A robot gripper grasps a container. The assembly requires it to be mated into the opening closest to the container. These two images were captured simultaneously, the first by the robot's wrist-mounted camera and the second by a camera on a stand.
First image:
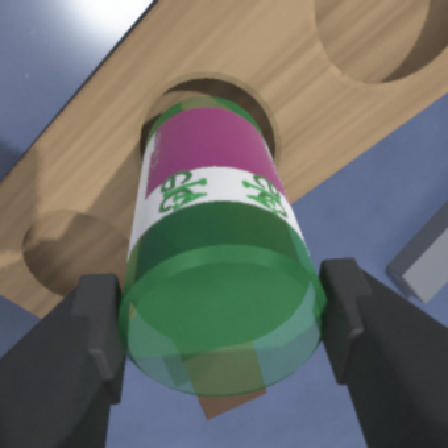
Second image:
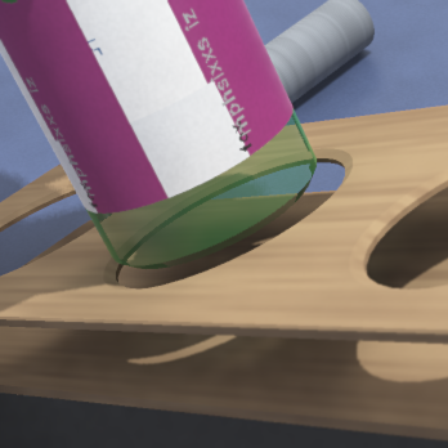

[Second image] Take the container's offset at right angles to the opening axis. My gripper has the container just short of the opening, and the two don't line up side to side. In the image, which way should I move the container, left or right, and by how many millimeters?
Right, 1 mm
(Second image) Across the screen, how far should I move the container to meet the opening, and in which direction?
1 mm to the right
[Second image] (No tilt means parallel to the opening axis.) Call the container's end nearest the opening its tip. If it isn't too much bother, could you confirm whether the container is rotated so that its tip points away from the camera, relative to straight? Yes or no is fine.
Yes
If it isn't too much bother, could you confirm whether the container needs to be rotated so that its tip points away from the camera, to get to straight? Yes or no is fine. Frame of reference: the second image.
No
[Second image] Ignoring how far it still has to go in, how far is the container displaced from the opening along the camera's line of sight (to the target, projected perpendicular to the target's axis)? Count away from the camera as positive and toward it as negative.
+1 mm
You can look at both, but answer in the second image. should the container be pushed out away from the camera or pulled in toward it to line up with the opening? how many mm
pulled in toward the camera, 1 mm
